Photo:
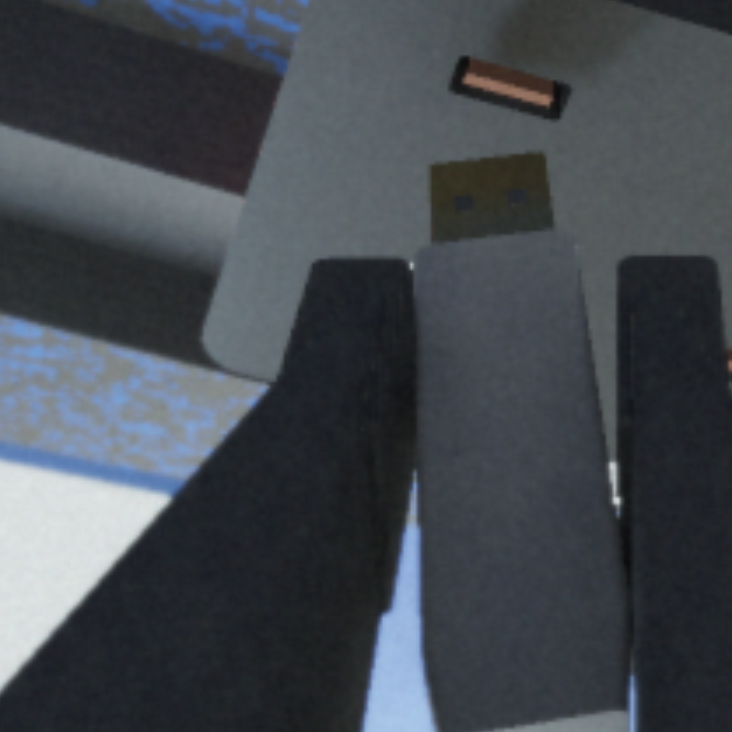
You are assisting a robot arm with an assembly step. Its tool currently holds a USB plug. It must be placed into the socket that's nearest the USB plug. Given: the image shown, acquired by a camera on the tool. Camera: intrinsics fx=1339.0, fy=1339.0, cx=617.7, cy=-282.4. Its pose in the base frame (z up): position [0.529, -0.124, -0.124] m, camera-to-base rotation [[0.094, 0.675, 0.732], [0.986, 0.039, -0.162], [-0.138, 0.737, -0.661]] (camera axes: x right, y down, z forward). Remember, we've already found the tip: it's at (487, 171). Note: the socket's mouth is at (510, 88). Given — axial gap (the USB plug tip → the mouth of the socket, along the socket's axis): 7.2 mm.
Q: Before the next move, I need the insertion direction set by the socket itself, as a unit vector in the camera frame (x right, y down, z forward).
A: [0.00, -0.42, 0.91]
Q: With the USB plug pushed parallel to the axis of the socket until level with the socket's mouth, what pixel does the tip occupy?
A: (493, 123)
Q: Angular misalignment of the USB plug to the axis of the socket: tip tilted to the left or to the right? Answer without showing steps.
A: Left
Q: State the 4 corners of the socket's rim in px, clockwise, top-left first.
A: (460, 54), (574, 86), (558, 122), (446, 91)
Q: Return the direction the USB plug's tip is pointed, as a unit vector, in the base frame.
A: [0.29, -0.31, -0.91]
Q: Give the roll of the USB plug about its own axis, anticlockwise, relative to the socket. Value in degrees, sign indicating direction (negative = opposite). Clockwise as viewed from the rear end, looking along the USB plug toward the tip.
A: 20
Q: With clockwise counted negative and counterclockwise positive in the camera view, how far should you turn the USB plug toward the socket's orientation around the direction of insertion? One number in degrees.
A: -20°
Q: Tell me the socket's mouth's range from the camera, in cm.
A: 15.0 cm
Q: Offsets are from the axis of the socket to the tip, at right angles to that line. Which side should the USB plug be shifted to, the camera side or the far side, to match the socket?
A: The camera side, 4.9 mm.
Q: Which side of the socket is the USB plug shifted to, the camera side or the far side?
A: The far side, 4.9 mm.
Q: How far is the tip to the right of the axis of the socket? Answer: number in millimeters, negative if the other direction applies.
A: -1.4
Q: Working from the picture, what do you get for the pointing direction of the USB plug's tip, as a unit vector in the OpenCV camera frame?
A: [-0.15, -0.48, 0.86]
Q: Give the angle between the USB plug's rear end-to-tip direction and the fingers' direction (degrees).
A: 14
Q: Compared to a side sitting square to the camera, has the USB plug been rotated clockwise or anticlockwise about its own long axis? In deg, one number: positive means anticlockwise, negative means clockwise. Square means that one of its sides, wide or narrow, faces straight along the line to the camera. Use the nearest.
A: -1
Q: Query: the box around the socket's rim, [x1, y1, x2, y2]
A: [446, 54, 574, 122]
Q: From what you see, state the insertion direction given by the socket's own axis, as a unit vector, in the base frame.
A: [0.38, -0.17, -0.91]
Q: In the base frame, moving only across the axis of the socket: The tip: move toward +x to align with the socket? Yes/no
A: No
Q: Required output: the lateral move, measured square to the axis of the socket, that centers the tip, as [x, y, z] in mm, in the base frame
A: [-4.1, 2.1, -2.1]
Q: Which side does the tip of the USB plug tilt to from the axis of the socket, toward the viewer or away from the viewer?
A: Toward
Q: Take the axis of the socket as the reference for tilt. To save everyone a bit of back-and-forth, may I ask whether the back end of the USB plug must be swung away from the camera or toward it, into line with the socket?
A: Toward
